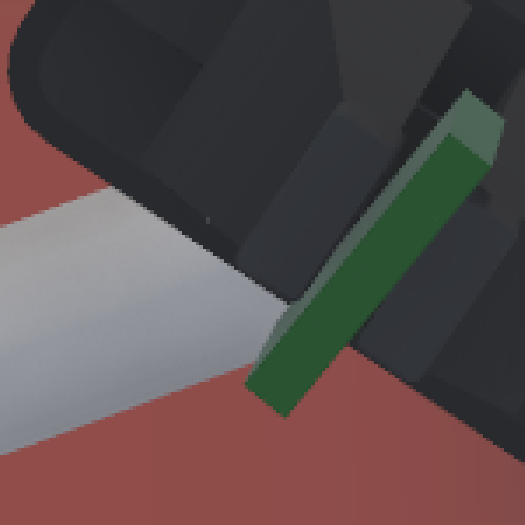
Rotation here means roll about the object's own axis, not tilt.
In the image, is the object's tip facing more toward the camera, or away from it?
Toward

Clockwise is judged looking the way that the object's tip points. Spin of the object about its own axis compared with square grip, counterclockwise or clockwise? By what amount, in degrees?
5 deg counterclockwise
